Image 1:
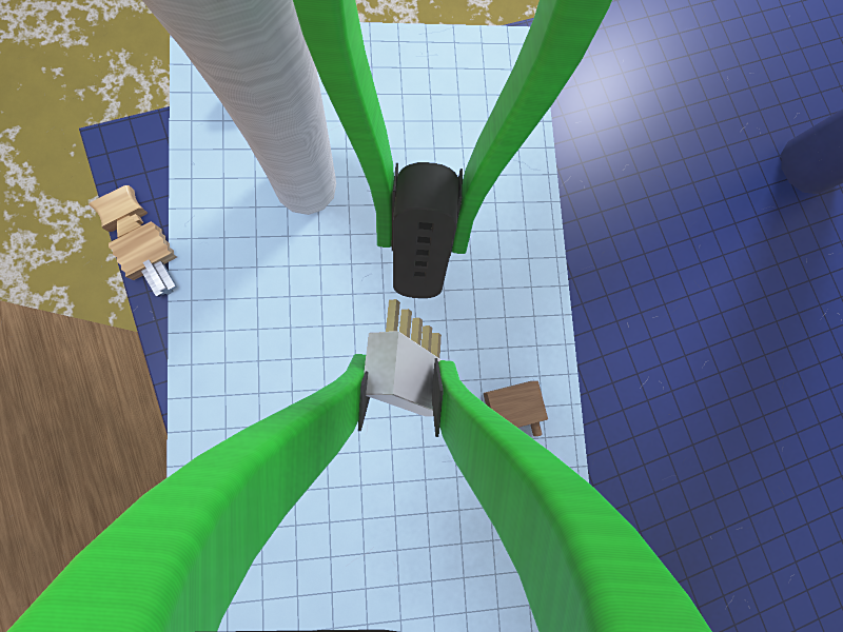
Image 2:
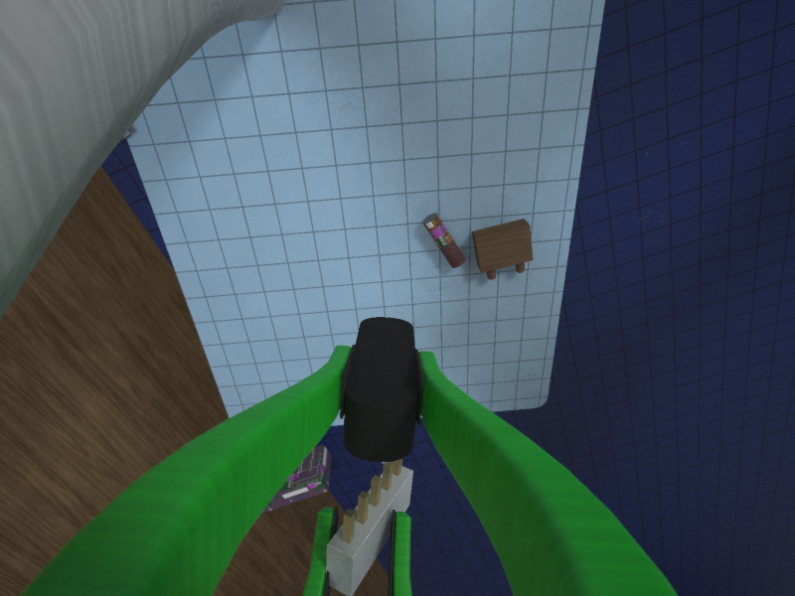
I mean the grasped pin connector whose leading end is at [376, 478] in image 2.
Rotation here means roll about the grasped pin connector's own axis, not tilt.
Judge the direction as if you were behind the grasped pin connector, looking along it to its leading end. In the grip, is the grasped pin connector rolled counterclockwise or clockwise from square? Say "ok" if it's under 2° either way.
counterclockwise

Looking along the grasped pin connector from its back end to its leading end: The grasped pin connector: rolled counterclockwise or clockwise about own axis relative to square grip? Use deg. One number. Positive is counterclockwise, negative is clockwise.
26

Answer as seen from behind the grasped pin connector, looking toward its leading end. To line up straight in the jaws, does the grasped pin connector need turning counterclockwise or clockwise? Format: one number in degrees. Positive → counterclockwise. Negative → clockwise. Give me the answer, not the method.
-26

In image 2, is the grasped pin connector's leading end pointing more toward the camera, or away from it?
toward

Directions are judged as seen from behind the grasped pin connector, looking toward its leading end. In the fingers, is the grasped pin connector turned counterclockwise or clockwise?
counterclockwise
